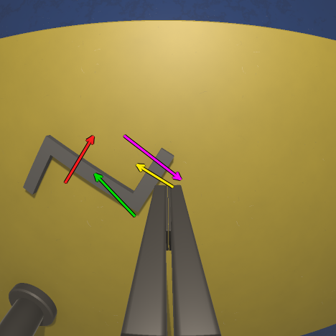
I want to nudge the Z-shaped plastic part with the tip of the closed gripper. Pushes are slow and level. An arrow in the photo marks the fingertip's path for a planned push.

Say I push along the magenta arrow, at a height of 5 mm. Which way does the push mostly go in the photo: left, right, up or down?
right

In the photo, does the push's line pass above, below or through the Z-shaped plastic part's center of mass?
Above it

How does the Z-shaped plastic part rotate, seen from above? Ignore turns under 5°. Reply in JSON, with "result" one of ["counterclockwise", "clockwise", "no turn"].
{"result": "clockwise"}
